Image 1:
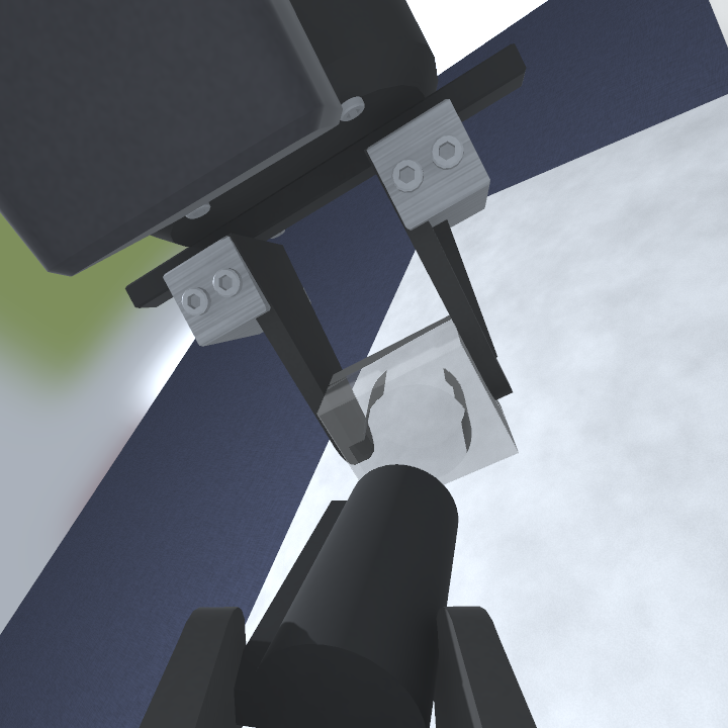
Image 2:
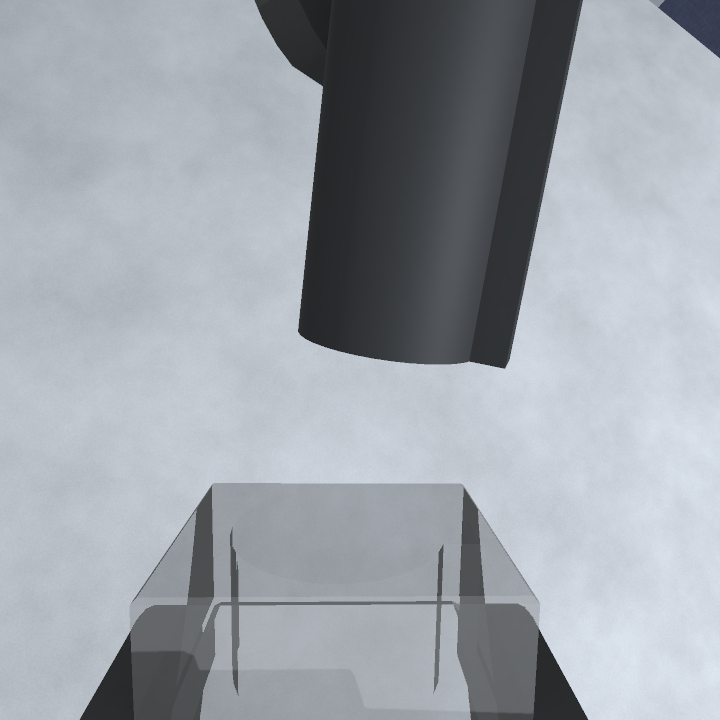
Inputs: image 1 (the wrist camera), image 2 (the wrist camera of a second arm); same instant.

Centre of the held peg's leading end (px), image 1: [402, 514]
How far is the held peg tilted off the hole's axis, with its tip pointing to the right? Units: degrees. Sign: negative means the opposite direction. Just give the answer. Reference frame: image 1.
8.9
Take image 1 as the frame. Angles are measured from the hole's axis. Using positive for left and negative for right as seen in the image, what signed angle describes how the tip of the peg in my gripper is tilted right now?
-8.9°
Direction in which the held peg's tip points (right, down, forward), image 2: [-0.13, 0.96, 0.24]
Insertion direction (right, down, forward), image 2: [-0.01, 0.99, 0.12]
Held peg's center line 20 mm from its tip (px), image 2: [417, 130]
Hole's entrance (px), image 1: [417, 434]
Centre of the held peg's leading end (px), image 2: [387, 340]
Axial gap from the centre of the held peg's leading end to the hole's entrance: 18.2 mm
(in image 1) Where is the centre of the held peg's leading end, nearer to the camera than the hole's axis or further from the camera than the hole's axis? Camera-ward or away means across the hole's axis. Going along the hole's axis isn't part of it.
Further
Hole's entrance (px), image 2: [338, 526]
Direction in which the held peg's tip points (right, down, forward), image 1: [0.25, -0.27, 0.93]
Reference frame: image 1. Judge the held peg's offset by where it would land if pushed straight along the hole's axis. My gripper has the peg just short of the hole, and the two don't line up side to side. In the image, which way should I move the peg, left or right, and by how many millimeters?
Right, 2.4 mm
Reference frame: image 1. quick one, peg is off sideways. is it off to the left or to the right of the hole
to the left
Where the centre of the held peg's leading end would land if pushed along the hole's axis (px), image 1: [404, 459]
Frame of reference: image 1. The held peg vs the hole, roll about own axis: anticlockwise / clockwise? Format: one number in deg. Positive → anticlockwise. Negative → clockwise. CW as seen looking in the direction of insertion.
-22.2
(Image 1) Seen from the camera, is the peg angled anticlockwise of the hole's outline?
No
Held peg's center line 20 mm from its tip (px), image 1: [375, 597]
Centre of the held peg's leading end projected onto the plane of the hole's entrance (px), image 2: [383, 511]
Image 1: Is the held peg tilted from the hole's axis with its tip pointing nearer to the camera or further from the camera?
Further
